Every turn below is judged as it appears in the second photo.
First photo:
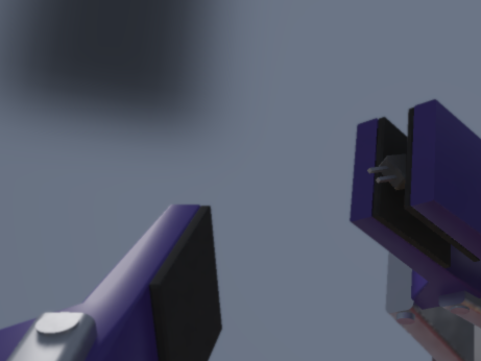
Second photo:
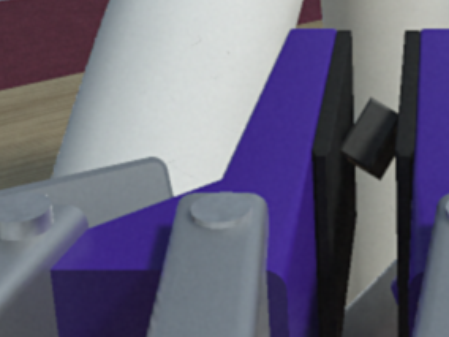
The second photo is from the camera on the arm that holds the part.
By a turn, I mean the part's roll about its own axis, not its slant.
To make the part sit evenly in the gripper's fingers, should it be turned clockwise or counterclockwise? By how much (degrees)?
30.7° counterclockwise

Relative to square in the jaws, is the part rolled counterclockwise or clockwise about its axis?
Clockwise
